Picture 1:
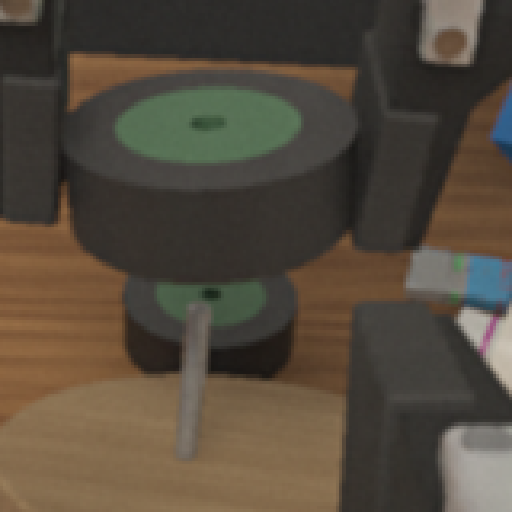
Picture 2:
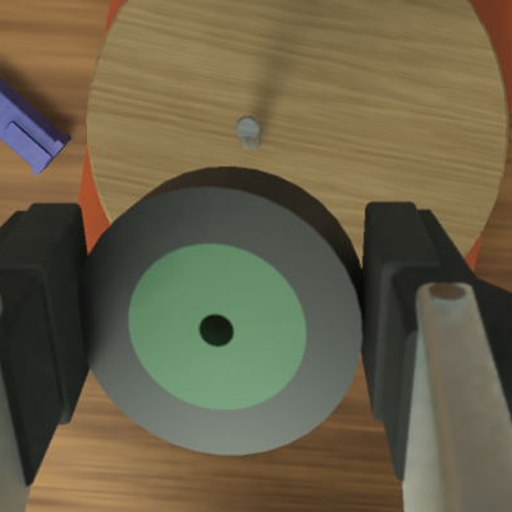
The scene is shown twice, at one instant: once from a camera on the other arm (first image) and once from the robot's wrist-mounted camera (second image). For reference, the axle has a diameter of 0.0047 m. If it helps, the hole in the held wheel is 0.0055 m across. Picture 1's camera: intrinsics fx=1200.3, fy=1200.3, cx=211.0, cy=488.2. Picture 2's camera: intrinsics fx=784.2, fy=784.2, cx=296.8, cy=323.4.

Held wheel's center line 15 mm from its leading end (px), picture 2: (216, 329)
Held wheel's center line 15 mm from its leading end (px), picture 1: (208, 125)
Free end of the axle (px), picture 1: (199, 305)
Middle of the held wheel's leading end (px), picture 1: (212, 216)
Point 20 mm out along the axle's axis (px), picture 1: (209, 199)

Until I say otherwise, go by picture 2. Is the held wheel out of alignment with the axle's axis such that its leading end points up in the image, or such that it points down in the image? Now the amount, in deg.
Up, 15°

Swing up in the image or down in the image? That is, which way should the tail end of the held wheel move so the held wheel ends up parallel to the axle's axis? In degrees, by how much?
Up, 15°

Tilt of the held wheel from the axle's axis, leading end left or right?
Right

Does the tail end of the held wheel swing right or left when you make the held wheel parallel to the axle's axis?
Right
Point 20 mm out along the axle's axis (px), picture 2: (243, 115)
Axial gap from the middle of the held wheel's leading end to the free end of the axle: 23.3 mm
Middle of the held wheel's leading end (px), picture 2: (235, 295)
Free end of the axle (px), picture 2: (247, 127)

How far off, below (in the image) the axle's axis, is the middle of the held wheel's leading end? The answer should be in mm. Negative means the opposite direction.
30.6

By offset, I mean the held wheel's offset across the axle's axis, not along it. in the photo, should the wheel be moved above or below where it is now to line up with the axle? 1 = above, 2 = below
1
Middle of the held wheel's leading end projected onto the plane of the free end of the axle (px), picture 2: (240, 282)
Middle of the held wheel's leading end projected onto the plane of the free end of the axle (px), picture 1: (198, 355)
